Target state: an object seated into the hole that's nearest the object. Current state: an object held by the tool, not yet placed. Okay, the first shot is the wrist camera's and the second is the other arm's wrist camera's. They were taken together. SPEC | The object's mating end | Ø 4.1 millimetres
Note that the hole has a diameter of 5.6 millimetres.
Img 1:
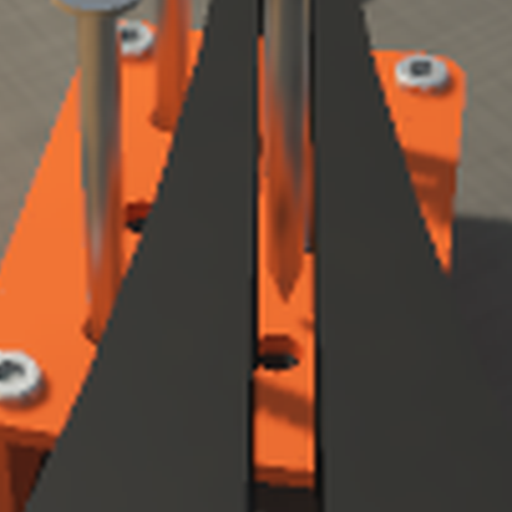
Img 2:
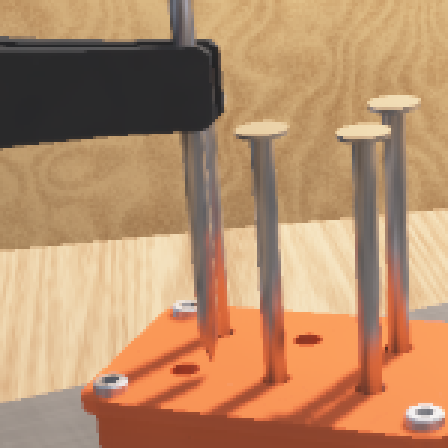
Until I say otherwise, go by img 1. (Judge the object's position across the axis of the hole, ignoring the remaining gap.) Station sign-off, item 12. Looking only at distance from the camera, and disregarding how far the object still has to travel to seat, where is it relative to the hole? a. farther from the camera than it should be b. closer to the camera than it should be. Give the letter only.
a

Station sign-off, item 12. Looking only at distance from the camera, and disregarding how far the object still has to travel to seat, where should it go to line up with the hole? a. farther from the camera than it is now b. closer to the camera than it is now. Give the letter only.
b

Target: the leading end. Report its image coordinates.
[285, 301]

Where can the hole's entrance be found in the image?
[277, 352]

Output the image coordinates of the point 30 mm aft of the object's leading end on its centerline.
[285, 96]

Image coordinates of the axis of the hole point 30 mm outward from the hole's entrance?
[287, 147]

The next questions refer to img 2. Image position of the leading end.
[211, 360]

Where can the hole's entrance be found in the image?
[185, 369]

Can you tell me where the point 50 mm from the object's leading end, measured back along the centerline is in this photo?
[188, 96]

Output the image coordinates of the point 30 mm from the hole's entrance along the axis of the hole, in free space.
[172, 219]

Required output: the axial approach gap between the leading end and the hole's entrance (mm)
2.3 mm

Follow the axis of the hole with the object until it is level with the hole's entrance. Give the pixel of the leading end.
[212, 372]

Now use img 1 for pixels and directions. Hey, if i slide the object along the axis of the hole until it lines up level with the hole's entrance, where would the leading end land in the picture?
[284, 315]
